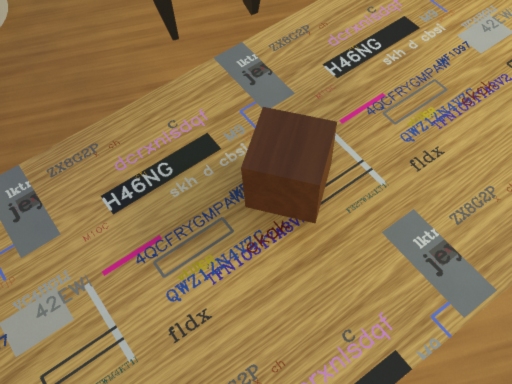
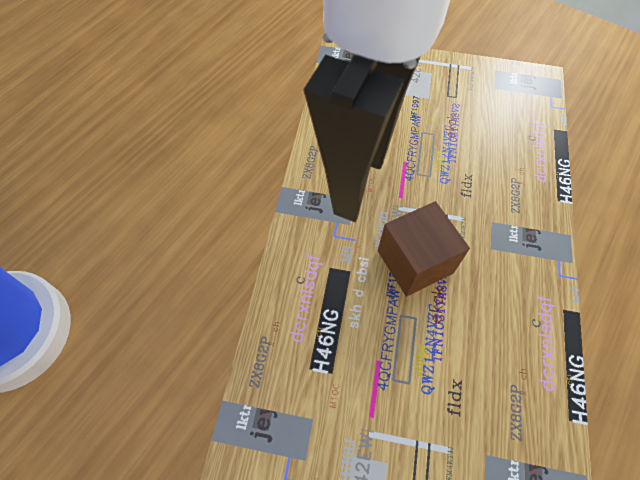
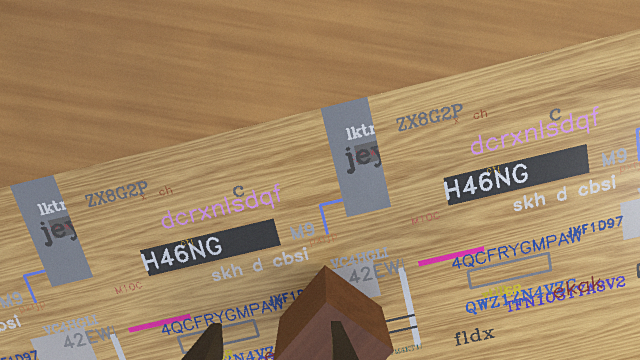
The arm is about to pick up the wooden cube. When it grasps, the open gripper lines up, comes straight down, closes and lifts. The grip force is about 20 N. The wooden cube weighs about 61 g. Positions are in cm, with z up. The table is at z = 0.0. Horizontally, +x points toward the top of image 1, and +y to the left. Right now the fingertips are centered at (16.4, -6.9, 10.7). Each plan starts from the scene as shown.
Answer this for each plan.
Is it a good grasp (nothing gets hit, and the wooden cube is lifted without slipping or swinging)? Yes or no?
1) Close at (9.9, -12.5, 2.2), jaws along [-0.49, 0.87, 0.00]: No
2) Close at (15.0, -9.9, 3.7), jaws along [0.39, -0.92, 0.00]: No
